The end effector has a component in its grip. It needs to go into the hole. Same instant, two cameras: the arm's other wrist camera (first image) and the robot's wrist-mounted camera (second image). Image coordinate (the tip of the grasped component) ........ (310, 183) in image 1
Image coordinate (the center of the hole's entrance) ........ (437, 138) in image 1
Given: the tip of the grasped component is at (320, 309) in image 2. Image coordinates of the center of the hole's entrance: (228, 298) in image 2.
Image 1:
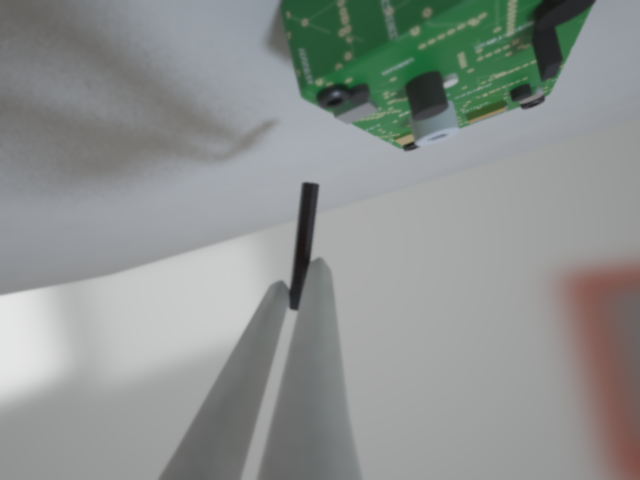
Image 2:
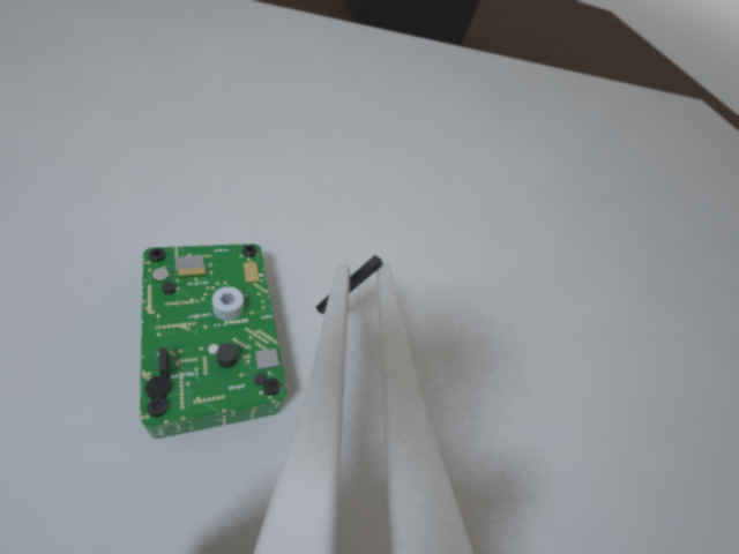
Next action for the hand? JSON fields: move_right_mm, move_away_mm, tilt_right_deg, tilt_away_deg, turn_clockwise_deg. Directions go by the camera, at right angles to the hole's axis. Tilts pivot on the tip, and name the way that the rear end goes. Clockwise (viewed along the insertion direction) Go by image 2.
{"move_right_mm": -36.3, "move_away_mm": 0.2, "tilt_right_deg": -22, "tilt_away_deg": -1, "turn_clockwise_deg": -16}
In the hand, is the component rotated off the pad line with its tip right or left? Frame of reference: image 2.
Left
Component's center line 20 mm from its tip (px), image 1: (302, 250)
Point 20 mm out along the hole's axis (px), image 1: (454, 210)
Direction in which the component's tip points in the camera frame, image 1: [0.12, -0.99, -0.10]
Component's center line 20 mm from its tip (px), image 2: (348, 285)
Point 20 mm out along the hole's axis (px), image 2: (227, 267)
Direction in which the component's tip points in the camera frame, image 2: [-0.61, 0.48, 0.63]
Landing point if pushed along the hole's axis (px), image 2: (319, 311)
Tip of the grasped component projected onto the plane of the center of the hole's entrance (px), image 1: (309, 176)
